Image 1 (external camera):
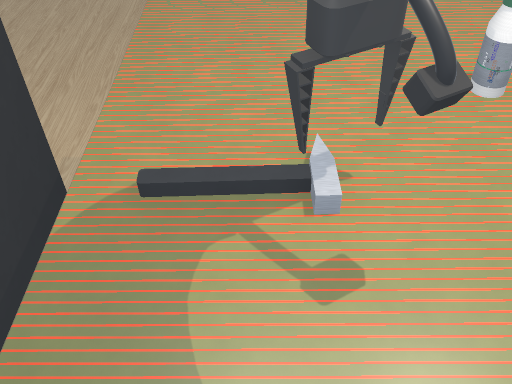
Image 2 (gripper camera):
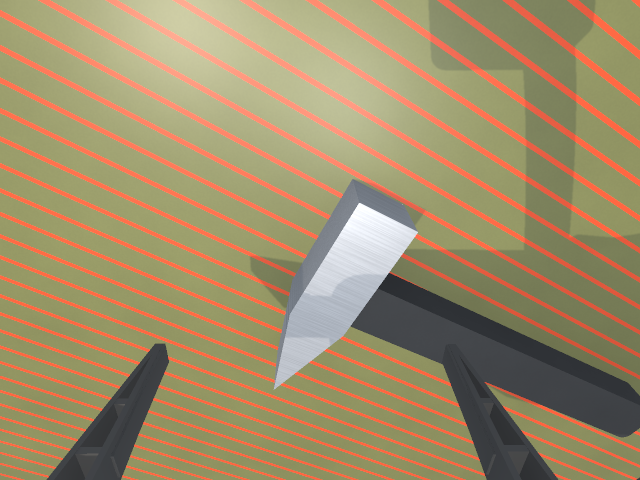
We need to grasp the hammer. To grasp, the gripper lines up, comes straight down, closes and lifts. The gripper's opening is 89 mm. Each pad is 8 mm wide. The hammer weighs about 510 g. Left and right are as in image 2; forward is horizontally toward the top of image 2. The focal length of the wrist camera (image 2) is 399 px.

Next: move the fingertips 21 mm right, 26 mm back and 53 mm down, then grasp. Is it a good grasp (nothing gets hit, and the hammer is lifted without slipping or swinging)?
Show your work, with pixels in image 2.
Open fingertips: (257, 311) and (446, 312)
Their height above the table: 16 mm
Way in: a finger hits the hammer at (448, 320).
Answer: No.
